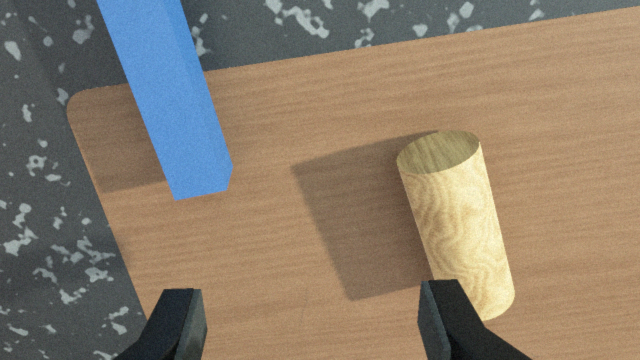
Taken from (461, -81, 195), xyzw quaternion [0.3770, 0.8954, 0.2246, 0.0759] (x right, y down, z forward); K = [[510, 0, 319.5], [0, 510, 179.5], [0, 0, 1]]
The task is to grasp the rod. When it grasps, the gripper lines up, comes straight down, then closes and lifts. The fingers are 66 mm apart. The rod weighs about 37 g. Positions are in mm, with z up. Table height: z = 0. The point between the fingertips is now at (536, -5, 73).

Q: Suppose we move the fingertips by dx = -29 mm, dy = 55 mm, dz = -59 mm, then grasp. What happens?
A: It's held firmly, and lifts cleanly.

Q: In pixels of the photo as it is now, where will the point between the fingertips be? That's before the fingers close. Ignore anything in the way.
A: (448, 241)

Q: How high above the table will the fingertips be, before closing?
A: 14 mm

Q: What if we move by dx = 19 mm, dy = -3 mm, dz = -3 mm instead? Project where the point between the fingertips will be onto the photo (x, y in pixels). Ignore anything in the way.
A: (264, 326)

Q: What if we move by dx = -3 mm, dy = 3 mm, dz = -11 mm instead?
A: (323, 281)
